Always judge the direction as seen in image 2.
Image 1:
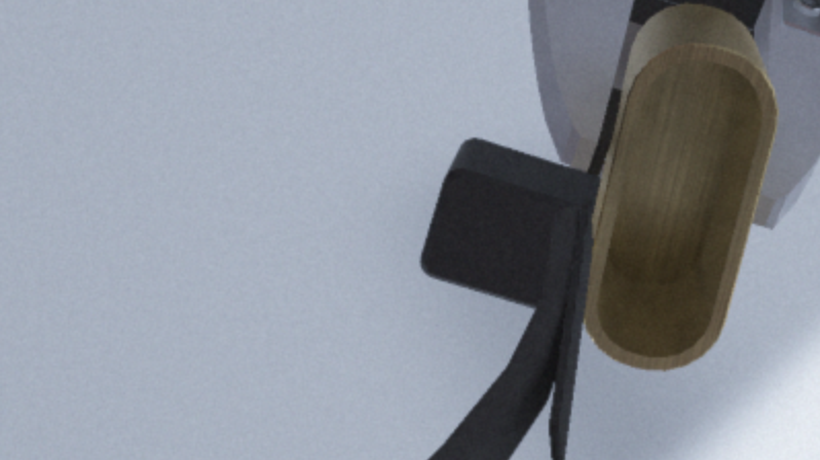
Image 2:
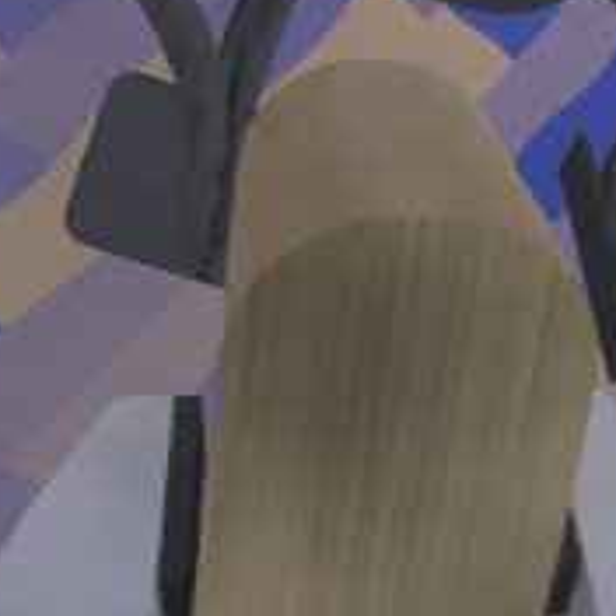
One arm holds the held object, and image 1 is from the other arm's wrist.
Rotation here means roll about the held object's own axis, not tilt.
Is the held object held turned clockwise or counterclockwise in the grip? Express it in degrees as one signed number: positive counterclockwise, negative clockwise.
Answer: -5.5
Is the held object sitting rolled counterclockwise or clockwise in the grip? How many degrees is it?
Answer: Clockwise, 5.5°
